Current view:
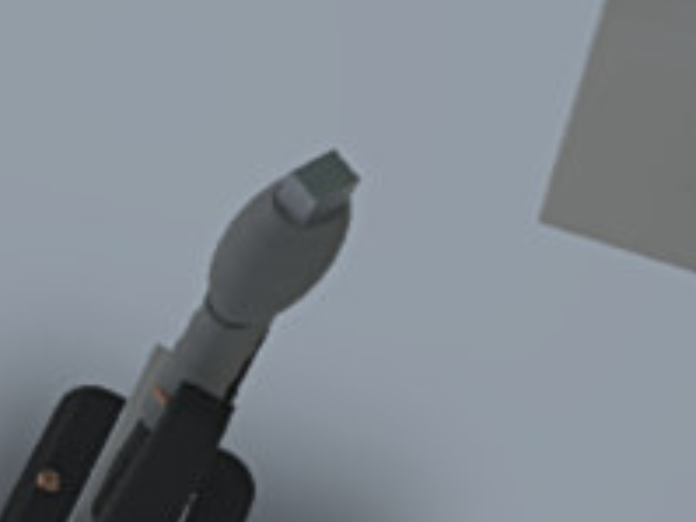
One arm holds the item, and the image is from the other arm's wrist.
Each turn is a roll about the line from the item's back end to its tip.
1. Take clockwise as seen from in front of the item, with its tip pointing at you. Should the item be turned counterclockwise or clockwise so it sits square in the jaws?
counterclockwise
